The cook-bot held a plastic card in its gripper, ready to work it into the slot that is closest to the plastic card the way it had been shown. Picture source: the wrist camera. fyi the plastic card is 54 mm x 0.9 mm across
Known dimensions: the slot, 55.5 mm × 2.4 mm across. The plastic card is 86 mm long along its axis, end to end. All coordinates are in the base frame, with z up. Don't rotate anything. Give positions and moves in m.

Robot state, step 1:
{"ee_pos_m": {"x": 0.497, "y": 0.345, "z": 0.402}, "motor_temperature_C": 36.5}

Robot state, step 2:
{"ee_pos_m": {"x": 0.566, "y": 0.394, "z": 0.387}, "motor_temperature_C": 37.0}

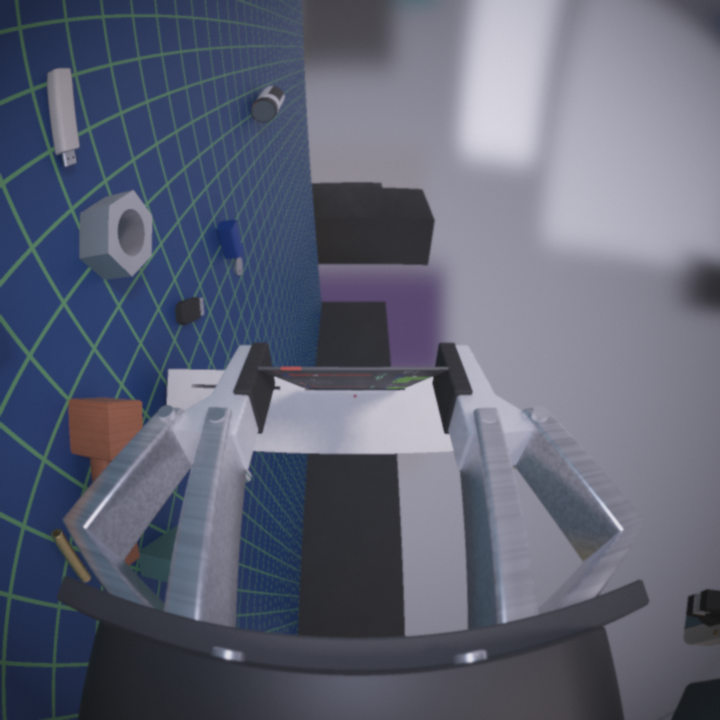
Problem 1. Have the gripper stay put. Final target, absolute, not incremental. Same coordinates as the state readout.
{"x": 0.566, "y": 0.394, "z": 0.387}

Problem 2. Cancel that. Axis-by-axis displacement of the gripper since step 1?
{"x": 0.069, "y": 0.049, "z": -0.015}

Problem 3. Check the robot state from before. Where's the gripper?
{"x": 0.566, "y": 0.394, "z": 0.387}
